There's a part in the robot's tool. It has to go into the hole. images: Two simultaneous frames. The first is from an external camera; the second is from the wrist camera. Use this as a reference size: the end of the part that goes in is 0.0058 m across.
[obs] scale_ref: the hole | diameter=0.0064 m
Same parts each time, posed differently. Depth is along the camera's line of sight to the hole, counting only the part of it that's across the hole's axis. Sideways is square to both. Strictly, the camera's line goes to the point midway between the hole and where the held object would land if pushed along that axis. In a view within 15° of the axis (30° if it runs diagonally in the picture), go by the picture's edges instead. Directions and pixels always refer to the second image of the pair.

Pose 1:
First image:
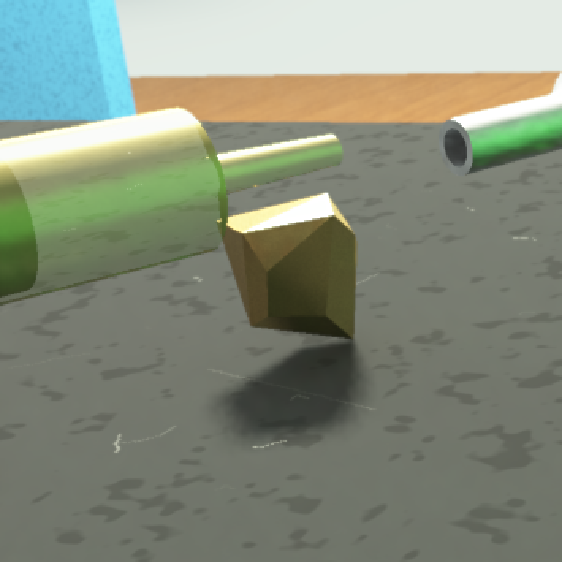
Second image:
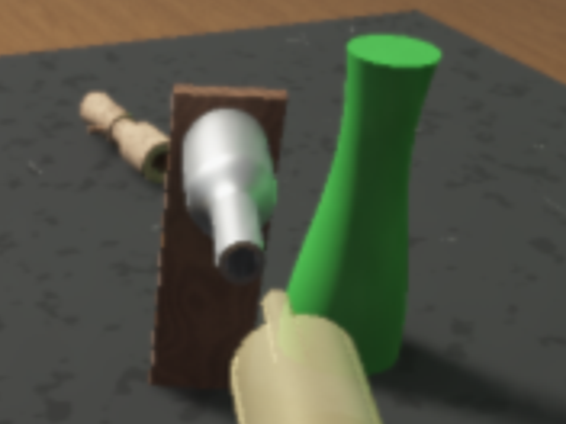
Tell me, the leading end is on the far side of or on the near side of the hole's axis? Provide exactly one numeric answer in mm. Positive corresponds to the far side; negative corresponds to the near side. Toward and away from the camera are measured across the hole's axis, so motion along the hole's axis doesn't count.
-4
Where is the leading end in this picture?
(275, 301)
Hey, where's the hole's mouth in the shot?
(241, 262)
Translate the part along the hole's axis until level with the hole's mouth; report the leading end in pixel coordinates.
(263, 238)

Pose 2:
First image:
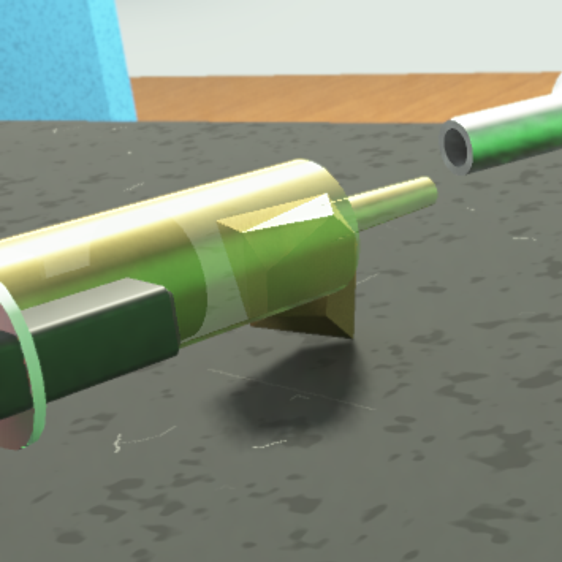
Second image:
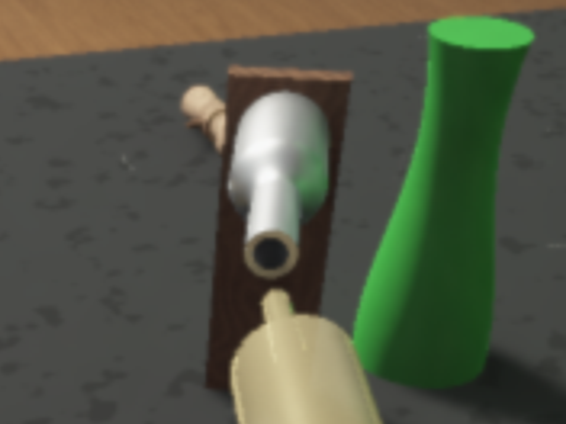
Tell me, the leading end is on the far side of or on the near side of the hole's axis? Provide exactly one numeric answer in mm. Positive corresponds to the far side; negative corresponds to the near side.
5
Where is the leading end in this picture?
(275, 301)
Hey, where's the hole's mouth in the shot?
(270, 253)
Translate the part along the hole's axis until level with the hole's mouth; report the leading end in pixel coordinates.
(277, 281)

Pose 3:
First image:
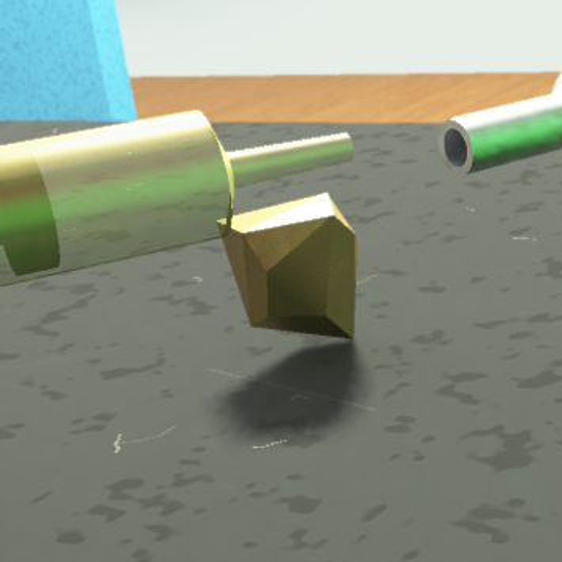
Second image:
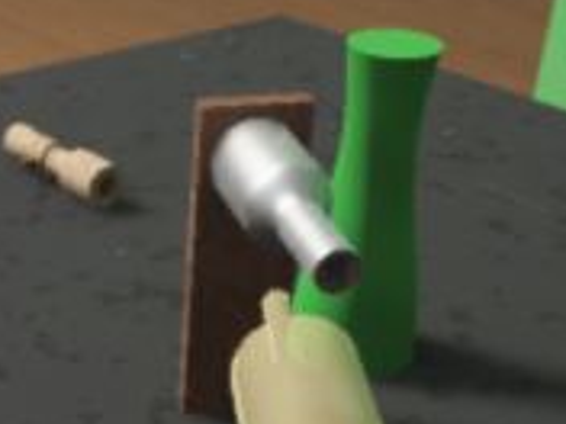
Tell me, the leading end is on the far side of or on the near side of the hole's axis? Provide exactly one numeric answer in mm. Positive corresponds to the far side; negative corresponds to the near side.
-10
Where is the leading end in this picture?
(275, 301)
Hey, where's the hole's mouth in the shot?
(337, 271)
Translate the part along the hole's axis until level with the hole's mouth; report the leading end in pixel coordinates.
(258, 274)

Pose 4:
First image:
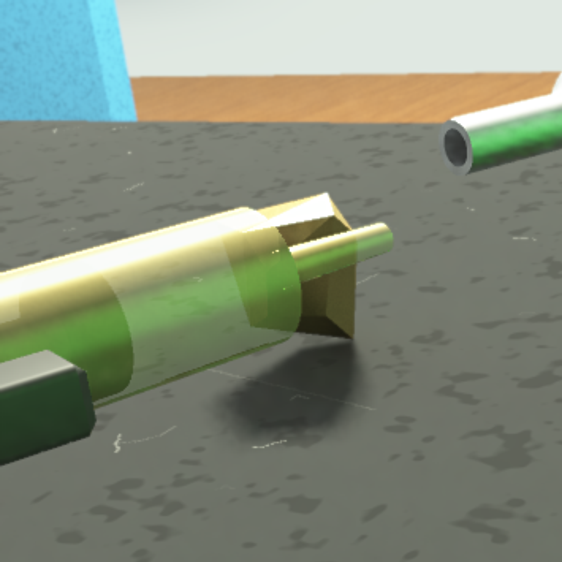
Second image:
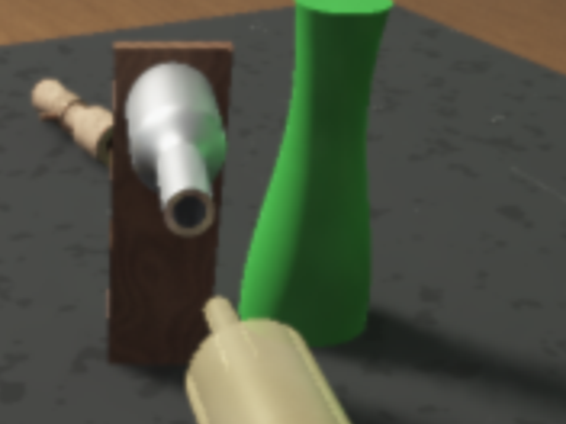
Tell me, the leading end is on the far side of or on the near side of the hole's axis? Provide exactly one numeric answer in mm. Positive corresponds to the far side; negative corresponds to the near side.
11
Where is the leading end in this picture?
(217, 309)
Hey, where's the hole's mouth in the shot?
(189, 212)
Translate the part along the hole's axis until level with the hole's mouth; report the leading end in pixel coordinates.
(208, 262)
